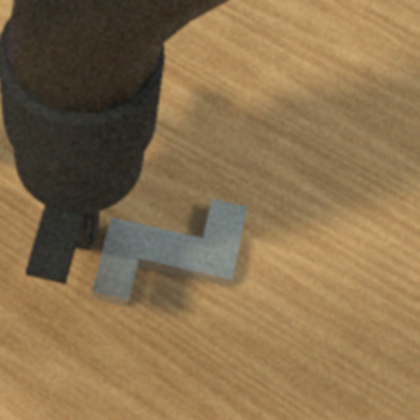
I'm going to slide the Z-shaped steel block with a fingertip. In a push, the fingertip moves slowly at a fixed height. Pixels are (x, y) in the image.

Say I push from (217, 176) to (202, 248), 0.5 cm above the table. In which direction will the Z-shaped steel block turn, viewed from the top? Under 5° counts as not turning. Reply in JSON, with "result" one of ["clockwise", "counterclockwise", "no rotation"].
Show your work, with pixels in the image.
In the image, it goes mostly down.
The center of mass is at (170, 252).
The push's line passes right of the center of mass.
Pushing down, right of the center of mass, turns it clockwise.
Answer: {"result": "clockwise"}
